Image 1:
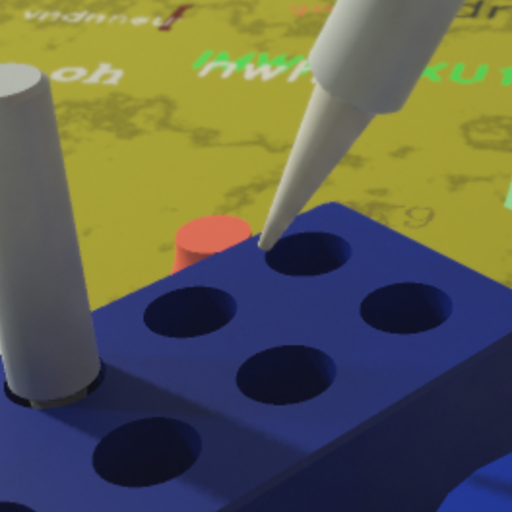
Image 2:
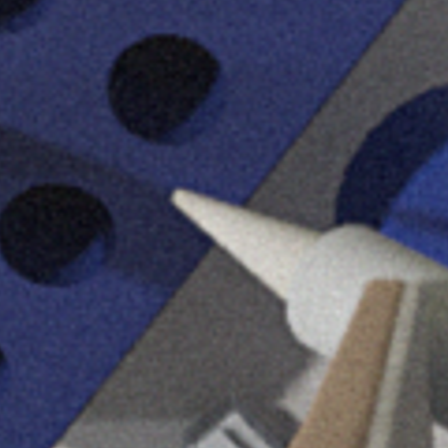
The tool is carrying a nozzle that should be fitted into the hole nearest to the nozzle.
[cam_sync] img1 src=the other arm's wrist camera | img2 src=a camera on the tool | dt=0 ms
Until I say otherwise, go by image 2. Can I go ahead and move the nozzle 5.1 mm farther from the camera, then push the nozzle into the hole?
No. That move goes the wrong way. Swing the nozzle's back end 29 deg left and 4 deg closer to the camera, pivoting on its tip. Shift the nozzle 5.1 mm closer to the camera. Then slide it straight in.
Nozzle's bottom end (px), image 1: (264, 246)
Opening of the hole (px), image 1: (286, 374)
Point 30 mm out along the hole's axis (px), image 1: (269, 208)
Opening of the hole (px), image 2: (167, 90)
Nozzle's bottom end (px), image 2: (180, 197)
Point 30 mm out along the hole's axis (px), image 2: (179, 168)
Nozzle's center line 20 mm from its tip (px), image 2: (278, 252)
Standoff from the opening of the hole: 26.5 mm
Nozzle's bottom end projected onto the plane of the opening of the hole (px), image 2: (170, 126)
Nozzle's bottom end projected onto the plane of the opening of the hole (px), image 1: (279, 393)
